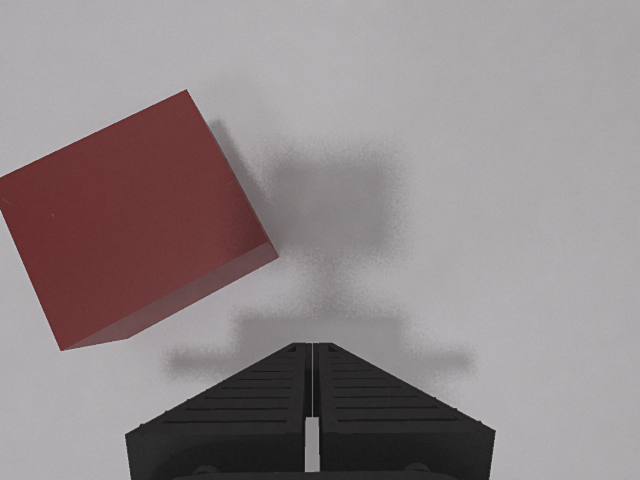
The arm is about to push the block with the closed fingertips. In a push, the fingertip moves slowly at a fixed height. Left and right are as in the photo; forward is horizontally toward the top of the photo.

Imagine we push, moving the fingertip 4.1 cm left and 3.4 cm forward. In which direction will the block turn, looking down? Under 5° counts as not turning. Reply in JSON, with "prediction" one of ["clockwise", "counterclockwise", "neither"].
{"prediction": "neither"}

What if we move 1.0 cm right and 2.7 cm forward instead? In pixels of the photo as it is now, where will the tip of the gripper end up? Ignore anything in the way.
[342, 279]

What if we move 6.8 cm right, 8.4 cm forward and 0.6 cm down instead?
[497, 123]
